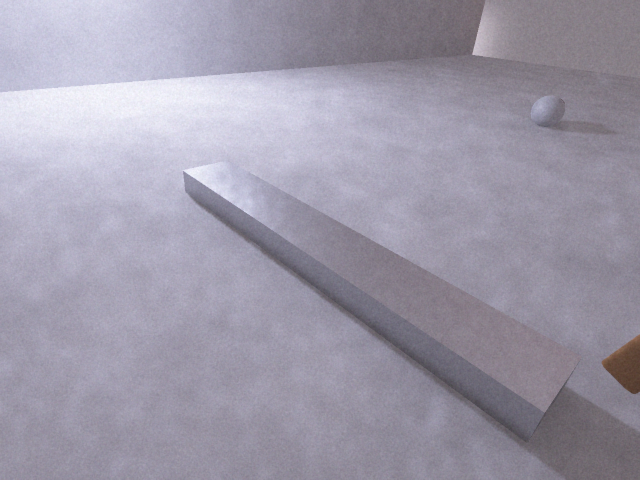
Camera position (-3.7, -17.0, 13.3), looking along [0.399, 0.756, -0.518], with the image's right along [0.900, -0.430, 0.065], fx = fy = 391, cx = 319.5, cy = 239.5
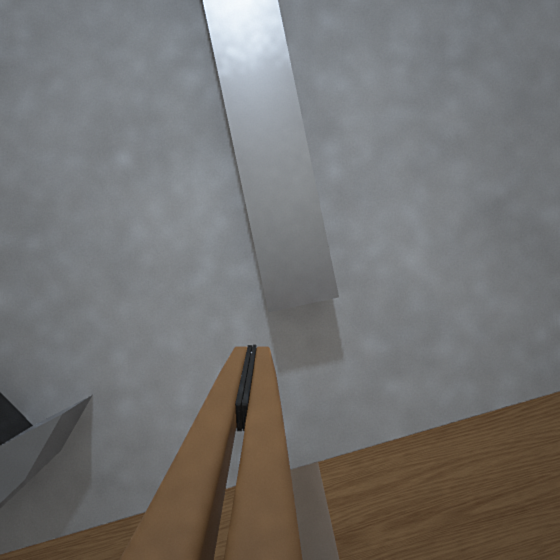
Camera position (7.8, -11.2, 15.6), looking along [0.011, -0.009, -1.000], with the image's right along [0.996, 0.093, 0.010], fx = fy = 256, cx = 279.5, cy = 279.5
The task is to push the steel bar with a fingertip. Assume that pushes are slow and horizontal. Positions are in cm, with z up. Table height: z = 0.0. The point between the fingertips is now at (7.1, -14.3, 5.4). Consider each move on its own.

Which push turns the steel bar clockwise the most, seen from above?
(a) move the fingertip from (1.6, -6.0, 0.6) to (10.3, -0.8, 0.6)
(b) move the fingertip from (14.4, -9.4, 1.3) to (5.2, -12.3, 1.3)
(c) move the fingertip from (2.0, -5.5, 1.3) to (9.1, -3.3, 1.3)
(b)

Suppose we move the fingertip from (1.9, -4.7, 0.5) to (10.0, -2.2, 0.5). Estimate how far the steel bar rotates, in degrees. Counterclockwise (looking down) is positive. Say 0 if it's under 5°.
26

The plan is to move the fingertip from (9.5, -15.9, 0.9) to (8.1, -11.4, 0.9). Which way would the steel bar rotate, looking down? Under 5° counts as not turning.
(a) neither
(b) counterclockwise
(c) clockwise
a

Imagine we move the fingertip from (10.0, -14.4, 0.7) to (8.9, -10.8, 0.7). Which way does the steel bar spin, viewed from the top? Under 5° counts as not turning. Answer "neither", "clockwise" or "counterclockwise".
neither

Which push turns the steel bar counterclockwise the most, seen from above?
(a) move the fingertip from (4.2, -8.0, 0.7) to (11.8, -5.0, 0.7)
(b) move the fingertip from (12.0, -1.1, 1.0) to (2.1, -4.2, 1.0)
(a)

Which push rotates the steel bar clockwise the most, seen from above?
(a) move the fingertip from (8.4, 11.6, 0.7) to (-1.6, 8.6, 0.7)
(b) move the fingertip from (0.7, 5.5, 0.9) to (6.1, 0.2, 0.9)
(b)
